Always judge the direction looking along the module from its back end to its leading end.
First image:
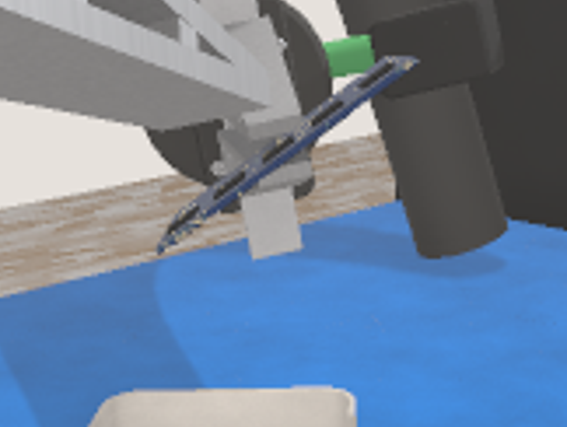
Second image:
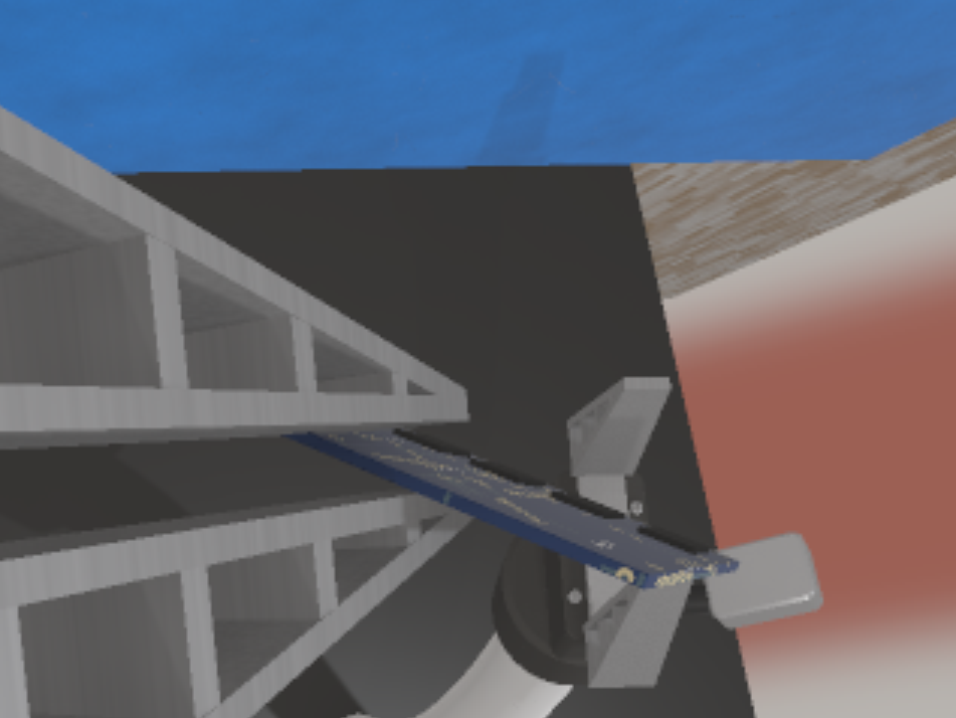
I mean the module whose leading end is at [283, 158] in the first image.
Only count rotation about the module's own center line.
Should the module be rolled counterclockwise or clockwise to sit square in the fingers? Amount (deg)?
Counterclockwise, 25 degrees
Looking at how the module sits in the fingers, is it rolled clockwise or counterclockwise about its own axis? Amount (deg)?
Clockwise, 25 degrees
